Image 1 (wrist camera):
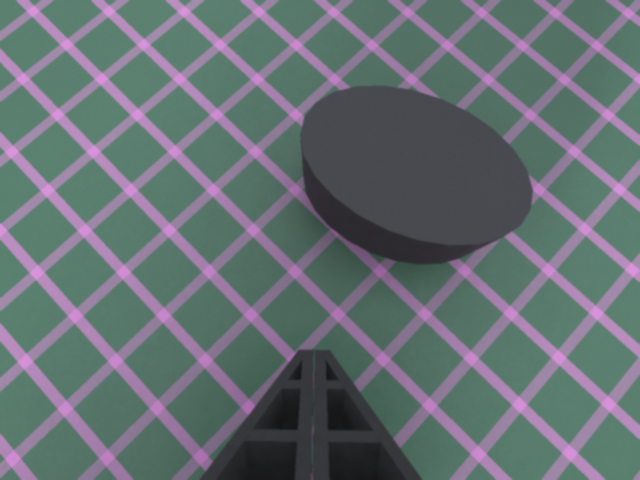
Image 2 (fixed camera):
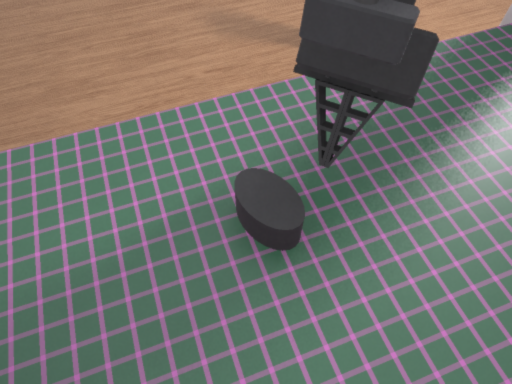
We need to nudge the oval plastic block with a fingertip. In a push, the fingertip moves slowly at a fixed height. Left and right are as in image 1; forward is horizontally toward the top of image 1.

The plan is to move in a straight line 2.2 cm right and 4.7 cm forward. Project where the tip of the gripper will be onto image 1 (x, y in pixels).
(392, 202)

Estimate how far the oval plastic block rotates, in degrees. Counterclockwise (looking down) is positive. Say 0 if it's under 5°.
0
